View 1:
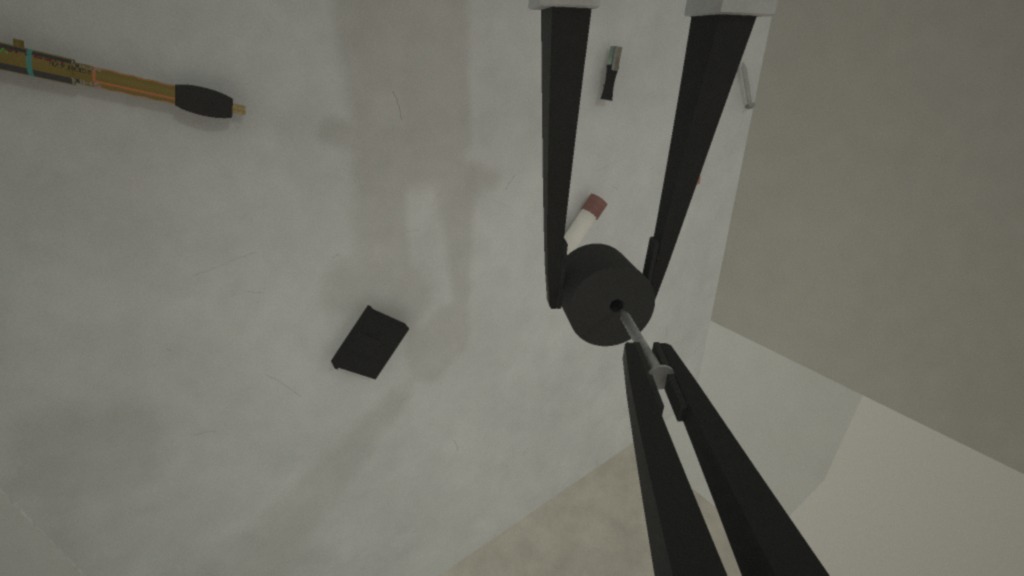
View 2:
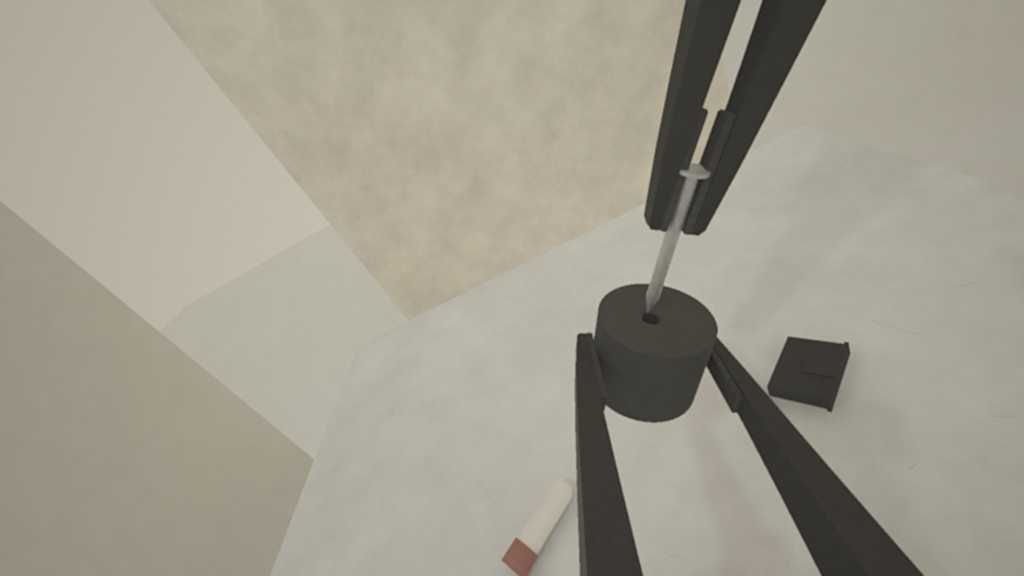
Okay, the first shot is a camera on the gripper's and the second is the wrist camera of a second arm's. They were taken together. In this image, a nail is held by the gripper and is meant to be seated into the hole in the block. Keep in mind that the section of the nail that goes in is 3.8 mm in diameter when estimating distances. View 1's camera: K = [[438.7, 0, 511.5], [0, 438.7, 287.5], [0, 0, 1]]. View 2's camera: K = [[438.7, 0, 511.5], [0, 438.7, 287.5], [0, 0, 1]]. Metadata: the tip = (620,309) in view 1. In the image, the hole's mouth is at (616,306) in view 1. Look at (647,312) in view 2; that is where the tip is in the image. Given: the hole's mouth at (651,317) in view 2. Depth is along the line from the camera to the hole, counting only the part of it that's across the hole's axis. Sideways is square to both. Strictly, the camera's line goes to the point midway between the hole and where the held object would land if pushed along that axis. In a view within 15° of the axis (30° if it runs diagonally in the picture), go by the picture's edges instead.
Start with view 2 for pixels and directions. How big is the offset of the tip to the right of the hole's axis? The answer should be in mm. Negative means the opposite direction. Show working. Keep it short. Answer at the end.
Tip at (647,312), hole at (651,317)
Gap along the axis ≈ 1.7 mm
Pushed straight in, it lands at (646,316)
Its miss has a component of 4.7 px left
Scale that way ≈ 3.44 px/mm
Offset = 4.7 / 3.44 = 1.4 mm
Answer: -1.4

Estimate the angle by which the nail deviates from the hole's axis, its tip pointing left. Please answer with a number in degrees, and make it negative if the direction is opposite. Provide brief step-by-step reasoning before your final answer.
Tip at (647,312)
30 mm back along its center line: (675,223)
If it were straight, that would be at (668,223)
The difference has a component of 7.6 px right
At about 4.0 px/mm, that's 7.6 / 4.0 = 1.9 mm
Its tail end leans asin(1.9 / 30) = 4° that way, so its tip points left
Answer: +4

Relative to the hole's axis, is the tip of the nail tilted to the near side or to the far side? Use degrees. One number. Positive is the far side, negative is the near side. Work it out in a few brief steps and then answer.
If it were straight, the nail would be seen about 53° from end-on
It's seen about 55° from end-on
Its tail end leans 55 - 53 = 2° to the far side, so its tip points to the near side
Answer: -2
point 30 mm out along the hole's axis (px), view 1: (646,346)
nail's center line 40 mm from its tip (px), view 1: (655,368)
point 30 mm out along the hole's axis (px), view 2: (672,230)
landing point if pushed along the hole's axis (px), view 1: (619,307)

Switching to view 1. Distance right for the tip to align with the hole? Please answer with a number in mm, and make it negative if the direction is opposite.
-0.4
